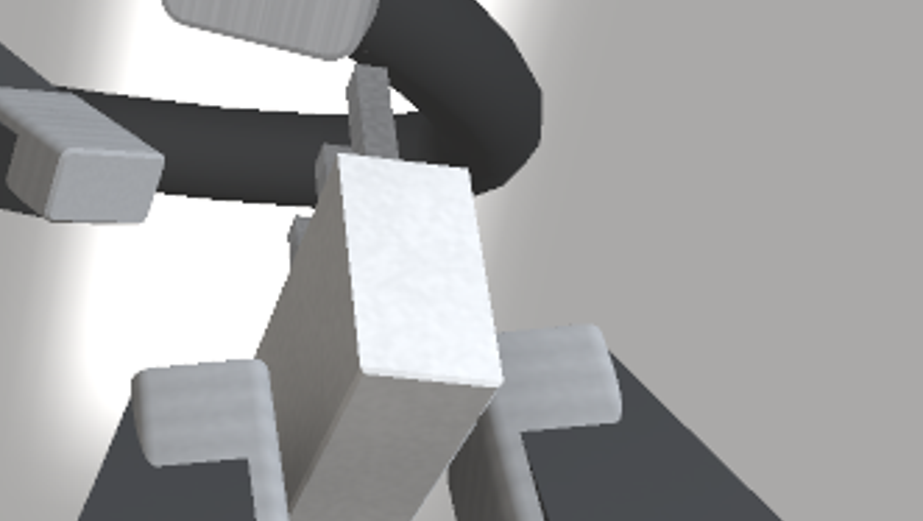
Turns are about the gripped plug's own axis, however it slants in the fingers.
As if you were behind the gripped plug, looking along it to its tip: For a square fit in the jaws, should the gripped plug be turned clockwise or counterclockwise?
counterclockwise

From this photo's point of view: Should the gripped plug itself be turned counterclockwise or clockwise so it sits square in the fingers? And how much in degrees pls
16° counterclockwise

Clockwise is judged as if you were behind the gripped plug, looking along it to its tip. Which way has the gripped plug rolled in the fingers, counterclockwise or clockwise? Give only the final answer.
clockwise

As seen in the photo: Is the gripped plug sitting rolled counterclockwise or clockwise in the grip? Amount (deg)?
16° clockwise
